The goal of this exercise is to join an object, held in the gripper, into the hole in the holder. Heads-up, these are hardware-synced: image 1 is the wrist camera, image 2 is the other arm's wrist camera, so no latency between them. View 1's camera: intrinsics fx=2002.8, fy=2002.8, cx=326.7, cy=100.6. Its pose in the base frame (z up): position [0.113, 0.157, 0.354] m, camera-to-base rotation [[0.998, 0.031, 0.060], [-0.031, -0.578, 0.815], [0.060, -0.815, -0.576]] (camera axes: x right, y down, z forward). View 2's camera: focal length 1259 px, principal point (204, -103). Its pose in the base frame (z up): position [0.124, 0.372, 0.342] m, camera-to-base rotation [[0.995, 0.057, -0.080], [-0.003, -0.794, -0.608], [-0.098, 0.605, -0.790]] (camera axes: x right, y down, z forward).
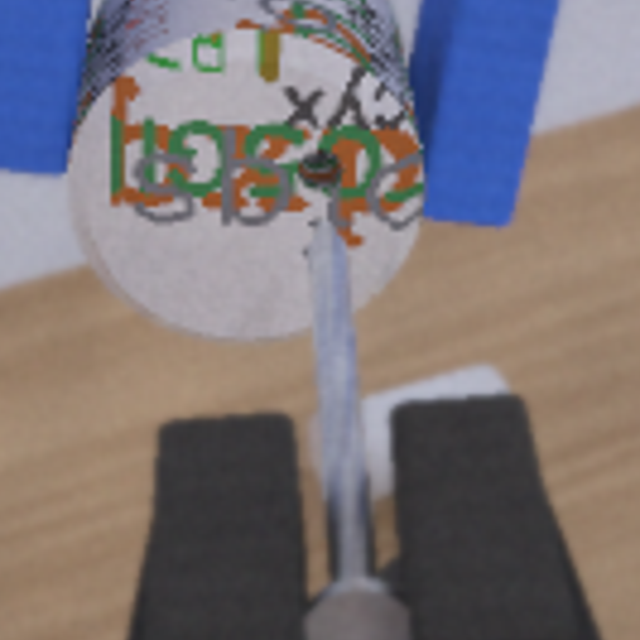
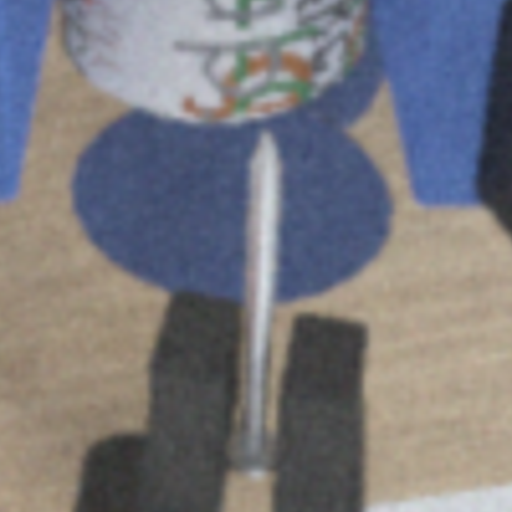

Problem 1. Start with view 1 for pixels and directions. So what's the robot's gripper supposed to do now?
It's lined up and straight, so push it straight in.
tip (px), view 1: (325, 221)
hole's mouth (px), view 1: (320, 170)
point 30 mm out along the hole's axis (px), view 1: (336, 377)
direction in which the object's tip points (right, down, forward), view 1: [-0.04, -0.44, 0.90]
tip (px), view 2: (267, 131)
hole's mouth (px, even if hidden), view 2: (269, 61)
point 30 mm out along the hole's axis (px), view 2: (259, 291)
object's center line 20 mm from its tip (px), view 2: (260, 280)
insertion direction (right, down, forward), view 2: [0.01, -0.88, -0.47]
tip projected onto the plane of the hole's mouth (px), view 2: (270, 61)
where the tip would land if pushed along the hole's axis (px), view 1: (321, 170)

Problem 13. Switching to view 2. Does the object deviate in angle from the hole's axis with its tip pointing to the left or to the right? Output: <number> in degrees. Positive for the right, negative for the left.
0
